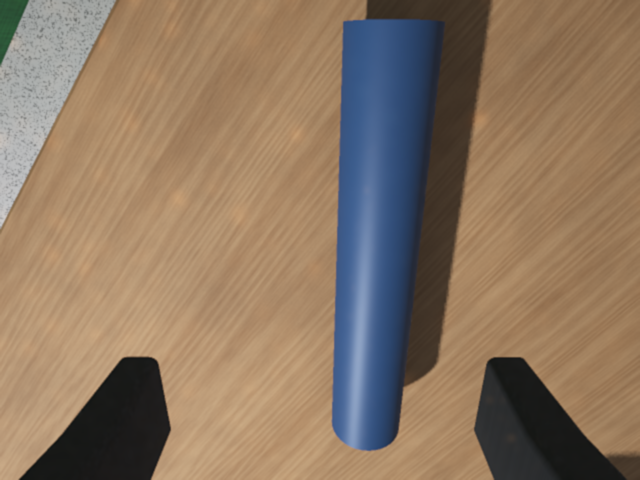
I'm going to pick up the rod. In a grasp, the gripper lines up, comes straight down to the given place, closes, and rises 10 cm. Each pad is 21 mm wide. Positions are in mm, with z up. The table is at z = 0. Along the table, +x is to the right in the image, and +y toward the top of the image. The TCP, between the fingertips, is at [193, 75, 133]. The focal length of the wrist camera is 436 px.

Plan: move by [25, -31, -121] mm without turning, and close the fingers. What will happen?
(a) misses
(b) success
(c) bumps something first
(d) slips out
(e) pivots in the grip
b

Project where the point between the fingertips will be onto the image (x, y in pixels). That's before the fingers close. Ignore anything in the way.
[372, 264]

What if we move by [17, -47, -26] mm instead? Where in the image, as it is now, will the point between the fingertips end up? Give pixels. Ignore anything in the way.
[377, 452]

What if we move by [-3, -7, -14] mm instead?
[309, 376]

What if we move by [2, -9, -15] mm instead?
[330, 379]
